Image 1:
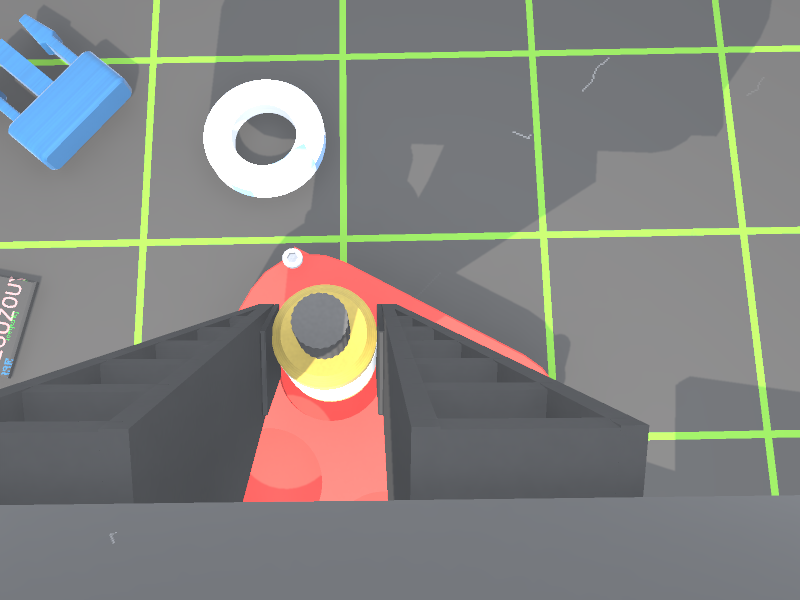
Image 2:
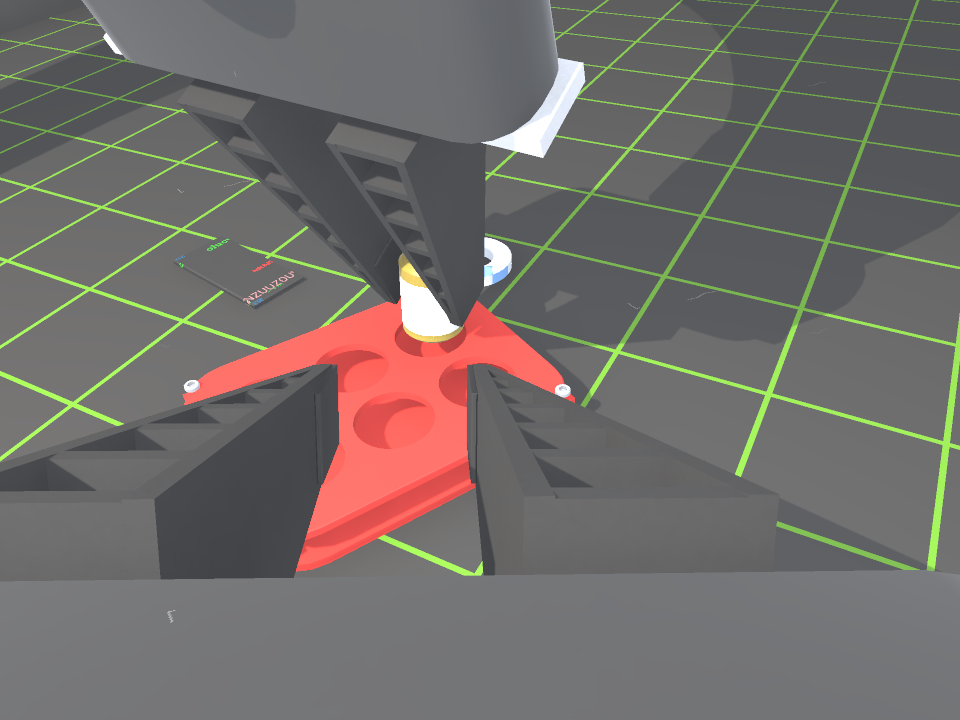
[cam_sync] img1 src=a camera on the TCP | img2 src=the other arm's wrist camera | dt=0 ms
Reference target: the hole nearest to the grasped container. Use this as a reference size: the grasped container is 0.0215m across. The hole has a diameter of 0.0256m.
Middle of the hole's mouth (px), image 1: x=331, y=367
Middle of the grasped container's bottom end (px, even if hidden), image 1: x=332, y=358
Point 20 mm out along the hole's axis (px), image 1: x=323, y=356
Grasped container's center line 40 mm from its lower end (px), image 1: x=320, y=322
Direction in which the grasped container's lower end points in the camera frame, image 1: [-0.03, 0.24, 0.97]
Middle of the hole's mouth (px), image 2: x=430, y=334
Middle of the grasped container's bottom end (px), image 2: x=433, y=328
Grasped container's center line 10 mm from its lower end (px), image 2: x=432, y=304
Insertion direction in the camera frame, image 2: [0.05, 0.77, 0.64]
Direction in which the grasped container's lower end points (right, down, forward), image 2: [0.00, 0.78, 0.63]
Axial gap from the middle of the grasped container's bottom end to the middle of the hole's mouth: 0.001 m
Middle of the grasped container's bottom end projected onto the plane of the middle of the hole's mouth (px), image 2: x=434, y=331
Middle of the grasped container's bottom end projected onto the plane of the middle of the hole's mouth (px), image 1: x=332, y=358
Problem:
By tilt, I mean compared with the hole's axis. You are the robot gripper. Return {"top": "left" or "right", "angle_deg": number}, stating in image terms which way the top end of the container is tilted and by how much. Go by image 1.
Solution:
{"top": "right", "angle_deg": 2}
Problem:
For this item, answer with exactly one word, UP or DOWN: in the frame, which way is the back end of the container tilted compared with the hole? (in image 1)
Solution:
UP
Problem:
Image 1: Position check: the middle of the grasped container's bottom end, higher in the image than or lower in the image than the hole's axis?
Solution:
Higher
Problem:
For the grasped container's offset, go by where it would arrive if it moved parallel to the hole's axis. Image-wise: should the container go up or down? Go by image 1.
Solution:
Down
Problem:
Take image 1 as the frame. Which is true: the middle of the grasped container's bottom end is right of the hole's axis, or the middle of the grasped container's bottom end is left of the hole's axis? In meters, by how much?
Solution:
0.000 m
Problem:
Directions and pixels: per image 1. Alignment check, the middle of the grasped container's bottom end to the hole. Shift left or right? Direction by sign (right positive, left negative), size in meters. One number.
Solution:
0.000
